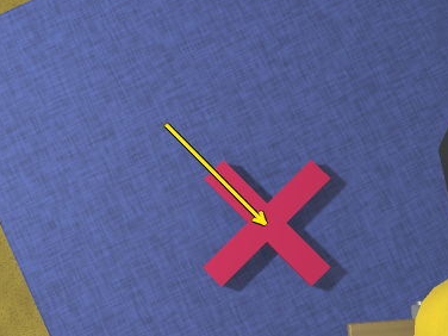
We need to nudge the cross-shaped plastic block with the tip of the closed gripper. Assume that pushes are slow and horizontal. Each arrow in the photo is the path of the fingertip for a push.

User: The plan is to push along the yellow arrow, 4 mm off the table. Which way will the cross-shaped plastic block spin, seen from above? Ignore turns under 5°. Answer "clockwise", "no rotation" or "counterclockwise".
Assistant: no rotation
